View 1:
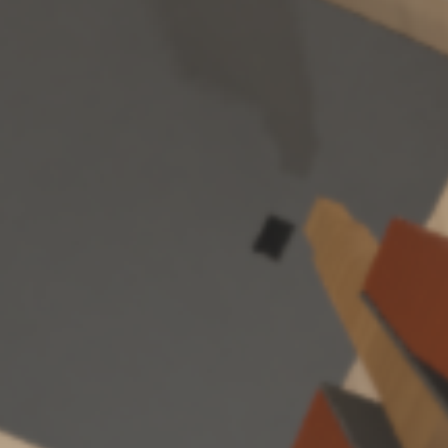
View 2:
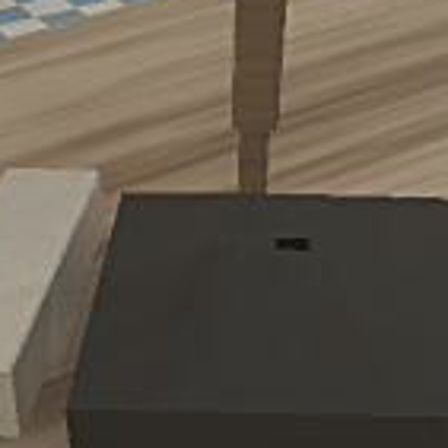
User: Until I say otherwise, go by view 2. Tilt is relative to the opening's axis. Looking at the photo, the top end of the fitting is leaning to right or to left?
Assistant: right

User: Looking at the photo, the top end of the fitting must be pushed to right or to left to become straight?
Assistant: left

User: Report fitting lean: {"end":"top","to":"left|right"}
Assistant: {"end":"top","to":"right"}

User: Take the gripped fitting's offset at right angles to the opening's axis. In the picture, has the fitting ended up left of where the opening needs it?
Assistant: Yes

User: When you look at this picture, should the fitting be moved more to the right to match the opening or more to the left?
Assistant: right

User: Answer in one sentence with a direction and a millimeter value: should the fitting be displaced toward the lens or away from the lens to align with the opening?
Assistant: It should be displaced 2 mm toward the lens.

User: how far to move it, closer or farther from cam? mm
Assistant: closer, 2 mm
